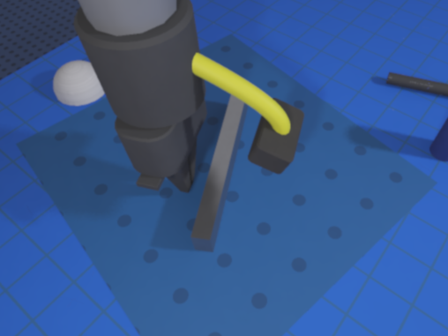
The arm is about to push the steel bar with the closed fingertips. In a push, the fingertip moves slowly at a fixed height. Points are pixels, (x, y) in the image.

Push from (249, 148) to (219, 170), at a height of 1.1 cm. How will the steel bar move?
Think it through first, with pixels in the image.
In the image, it goes mostly left.
The center of mass is at (223, 162).
The push's line passes through the center of mass.
Pushing left, through the center of mass, slides it with almost no turn.
Answer: It slides along with almost no turn.
